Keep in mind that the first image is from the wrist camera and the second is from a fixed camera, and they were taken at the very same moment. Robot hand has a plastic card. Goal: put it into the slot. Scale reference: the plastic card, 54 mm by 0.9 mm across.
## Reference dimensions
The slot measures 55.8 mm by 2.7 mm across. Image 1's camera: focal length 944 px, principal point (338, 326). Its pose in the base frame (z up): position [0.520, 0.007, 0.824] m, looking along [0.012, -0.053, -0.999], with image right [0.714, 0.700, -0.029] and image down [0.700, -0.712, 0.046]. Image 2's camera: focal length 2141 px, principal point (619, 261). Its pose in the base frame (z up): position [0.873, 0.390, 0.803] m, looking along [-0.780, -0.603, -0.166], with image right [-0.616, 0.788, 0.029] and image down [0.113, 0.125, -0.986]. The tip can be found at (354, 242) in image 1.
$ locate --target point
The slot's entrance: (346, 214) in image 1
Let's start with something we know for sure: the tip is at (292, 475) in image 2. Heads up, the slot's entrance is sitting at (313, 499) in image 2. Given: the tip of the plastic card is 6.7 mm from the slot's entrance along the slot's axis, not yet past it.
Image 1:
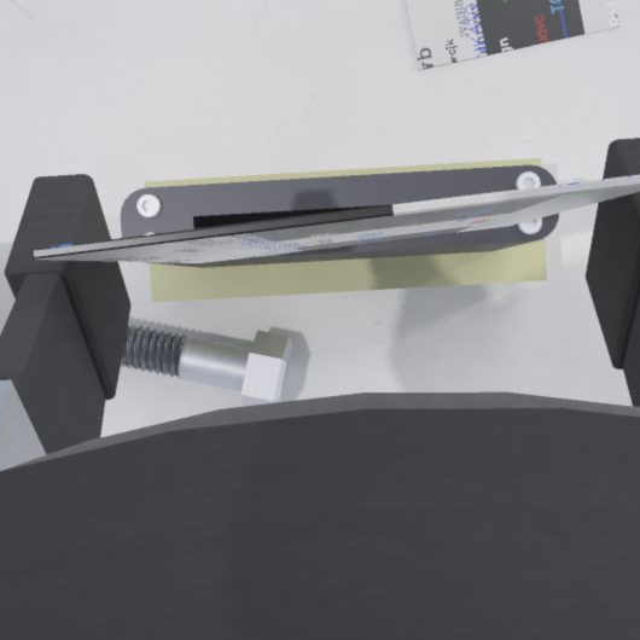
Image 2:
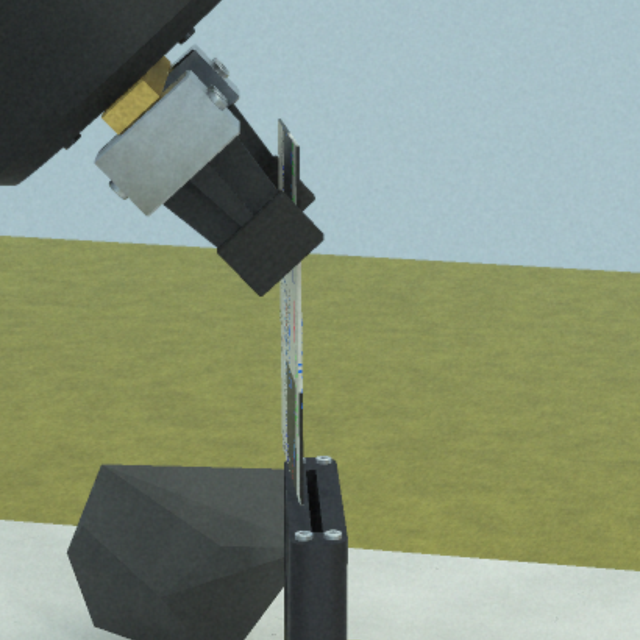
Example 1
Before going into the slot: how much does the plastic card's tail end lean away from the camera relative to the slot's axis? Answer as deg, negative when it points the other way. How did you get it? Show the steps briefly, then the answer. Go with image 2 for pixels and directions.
If it were straight, the plastic card would be seen about 75° from end-on
It's seen about 74° from end-on
Its tail end leans 75 - 74 = 1° toward the camera, so its tip points away from the camera
Answer: -1
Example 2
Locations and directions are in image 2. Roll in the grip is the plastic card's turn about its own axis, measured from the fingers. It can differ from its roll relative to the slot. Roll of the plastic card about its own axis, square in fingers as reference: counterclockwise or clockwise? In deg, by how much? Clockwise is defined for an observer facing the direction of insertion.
counterclockwise, 3°
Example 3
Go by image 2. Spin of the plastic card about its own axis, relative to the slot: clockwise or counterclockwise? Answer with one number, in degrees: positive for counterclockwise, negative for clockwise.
4
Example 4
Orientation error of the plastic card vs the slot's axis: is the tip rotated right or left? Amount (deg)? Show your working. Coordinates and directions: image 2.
Tip at (292, 475)
50 mm back along its center line: (290, 277)
If it were straight, that would be at (293, 277)
The difference has a component of 3.4 px left
At about 4.13 px/mm, that's 3.4 / 4.13 = 0.8 mm
Its tail end leans asin(0.8 / 50) = 1° that way, so its tip points right
Answer: right, 1°
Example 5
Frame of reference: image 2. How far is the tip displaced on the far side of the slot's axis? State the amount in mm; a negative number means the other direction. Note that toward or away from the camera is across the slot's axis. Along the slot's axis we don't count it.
-1.2
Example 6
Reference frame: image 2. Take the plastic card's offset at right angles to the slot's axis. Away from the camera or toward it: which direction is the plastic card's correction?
Away from the camera.
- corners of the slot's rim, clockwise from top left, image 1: (192, 216), (501, 198), (502, 213), (193, 231)
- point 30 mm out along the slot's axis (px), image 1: (342, 200)
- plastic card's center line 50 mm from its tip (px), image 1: (353, 231)
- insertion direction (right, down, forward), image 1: [0.03, -0.05, 1.00]
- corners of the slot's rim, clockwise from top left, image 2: (305, 470), (316, 470), (322, 531), (311, 532)
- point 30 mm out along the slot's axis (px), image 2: (314, 382)
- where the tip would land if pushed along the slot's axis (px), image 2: (292, 501)
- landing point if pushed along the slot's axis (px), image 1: (354, 243)
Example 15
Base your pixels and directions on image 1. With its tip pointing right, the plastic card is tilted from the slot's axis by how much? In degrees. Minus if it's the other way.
-1
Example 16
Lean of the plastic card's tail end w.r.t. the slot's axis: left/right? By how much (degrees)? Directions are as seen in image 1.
right, 1°
